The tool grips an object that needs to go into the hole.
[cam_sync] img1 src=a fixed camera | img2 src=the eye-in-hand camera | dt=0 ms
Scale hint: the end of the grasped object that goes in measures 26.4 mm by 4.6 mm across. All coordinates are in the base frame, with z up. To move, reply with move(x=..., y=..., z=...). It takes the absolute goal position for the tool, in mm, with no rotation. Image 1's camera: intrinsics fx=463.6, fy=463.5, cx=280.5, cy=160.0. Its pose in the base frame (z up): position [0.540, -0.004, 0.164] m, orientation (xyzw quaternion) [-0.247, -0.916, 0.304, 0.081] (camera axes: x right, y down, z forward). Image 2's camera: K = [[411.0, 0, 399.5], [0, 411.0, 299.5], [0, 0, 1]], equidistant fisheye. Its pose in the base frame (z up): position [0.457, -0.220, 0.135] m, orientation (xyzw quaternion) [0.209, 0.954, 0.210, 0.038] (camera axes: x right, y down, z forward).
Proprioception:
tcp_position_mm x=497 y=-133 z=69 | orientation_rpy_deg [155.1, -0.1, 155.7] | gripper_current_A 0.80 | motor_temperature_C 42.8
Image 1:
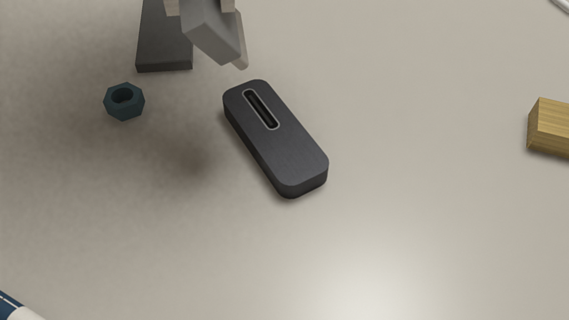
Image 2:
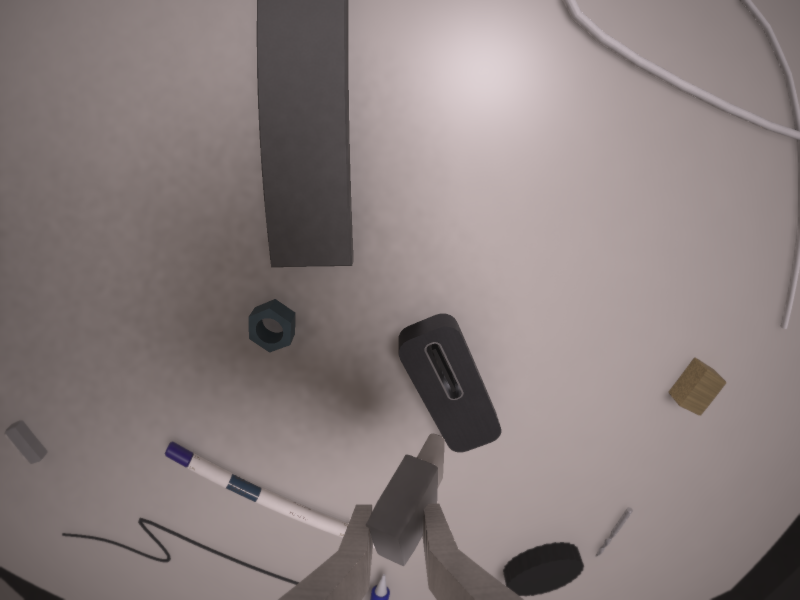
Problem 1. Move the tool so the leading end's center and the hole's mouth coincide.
move(x=490, y=-133, z=28)
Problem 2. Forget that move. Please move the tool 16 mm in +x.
move(x=513, y=-133, z=69)
